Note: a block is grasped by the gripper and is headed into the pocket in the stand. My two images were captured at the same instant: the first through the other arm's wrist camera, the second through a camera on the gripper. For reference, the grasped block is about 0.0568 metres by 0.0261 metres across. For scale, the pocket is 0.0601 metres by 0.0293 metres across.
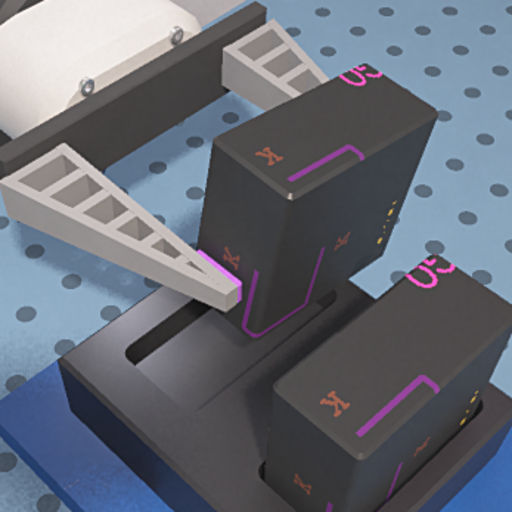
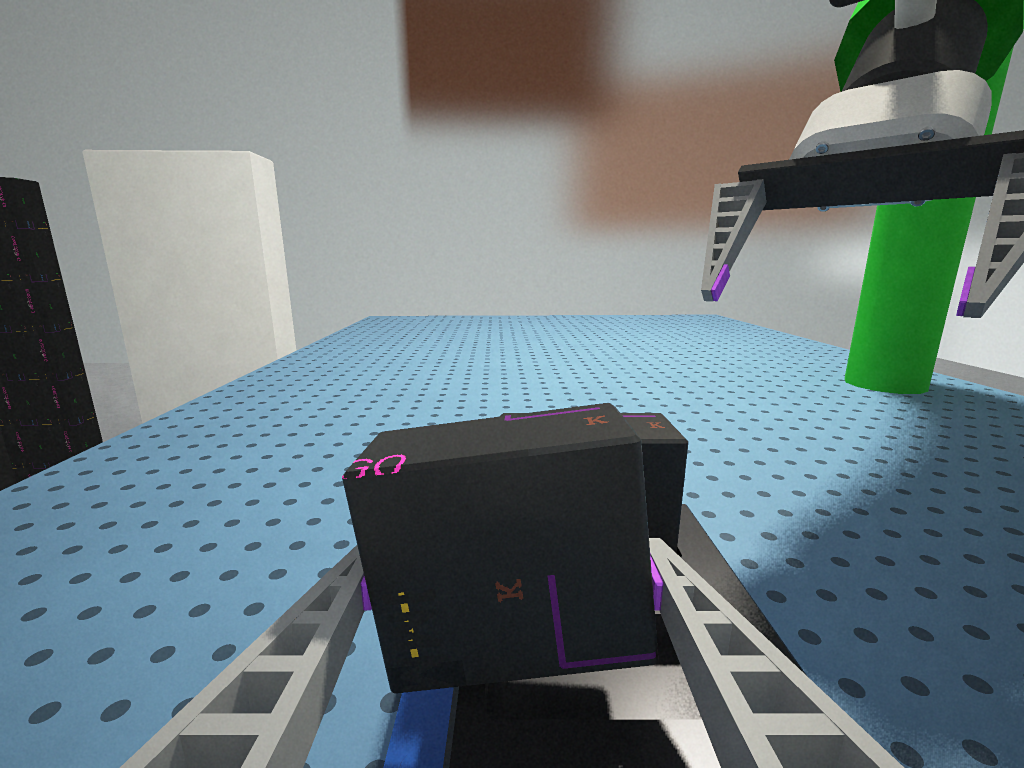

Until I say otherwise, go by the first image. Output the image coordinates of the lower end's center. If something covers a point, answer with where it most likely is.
(289, 271)
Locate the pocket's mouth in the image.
(233, 323)
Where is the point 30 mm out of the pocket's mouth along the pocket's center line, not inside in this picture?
(235, 250)
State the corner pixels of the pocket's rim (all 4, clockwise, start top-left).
(119, 352), (270, 242), (342, 295), (191, 416)
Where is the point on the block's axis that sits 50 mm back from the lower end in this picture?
(331, 124)
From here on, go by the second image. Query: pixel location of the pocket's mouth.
(614, 660)
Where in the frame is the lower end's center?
(522, 636)
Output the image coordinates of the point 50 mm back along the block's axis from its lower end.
(492, 434)
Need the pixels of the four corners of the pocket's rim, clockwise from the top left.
(489, 614), (715, 614), (776, 719), (483, 719)
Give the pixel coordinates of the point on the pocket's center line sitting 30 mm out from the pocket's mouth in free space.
(622, 549)
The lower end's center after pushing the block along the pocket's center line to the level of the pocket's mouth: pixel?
(522, 656)
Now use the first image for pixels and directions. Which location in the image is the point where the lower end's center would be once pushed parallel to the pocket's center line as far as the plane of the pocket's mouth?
(288, 285)
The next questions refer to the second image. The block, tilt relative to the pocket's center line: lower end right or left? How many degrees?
right, 8°
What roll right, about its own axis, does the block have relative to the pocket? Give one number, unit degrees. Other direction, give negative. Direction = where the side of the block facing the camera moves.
0
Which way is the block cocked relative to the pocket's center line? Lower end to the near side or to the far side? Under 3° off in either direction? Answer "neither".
neither
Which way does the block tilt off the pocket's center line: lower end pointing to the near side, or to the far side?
near side
